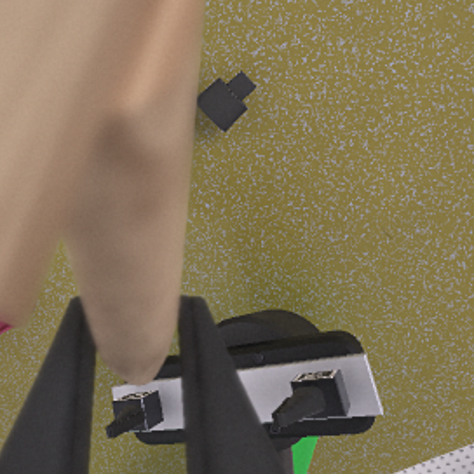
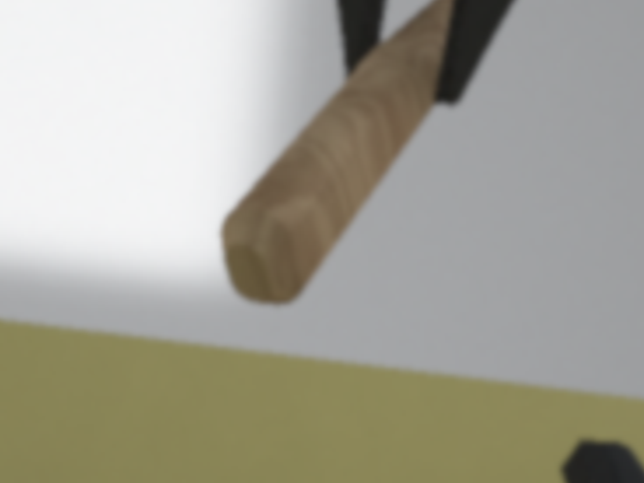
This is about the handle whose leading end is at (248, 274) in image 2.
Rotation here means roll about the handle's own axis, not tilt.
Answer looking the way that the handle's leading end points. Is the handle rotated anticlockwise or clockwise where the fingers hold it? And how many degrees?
Clockwise, 16.7°
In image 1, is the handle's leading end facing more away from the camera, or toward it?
Away
